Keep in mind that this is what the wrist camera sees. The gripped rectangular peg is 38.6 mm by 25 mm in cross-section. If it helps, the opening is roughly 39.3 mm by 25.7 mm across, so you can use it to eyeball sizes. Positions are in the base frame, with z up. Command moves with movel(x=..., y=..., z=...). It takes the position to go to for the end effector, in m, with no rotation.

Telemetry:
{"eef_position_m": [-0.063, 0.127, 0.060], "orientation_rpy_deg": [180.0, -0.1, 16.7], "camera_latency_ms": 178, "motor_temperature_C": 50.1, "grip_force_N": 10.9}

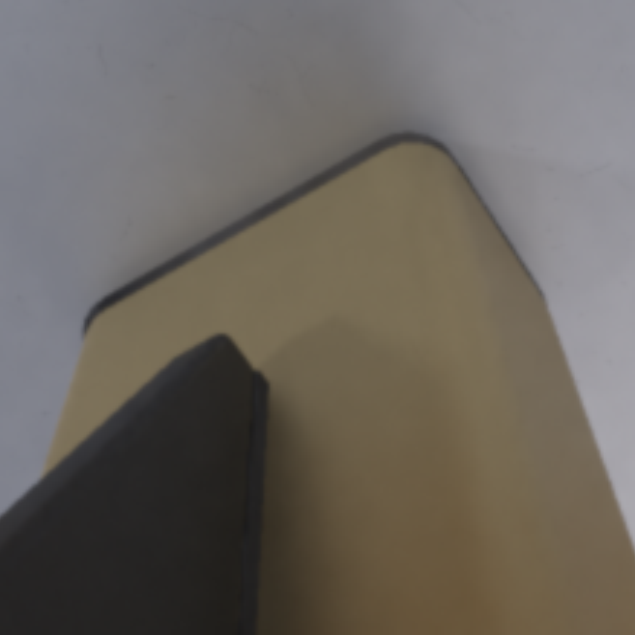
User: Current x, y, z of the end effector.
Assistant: [-0.063, 0.127, 0.060]
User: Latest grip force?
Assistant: 10.9 N
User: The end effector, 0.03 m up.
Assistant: movel(x=-0.063, y=0.127, z=0.090)
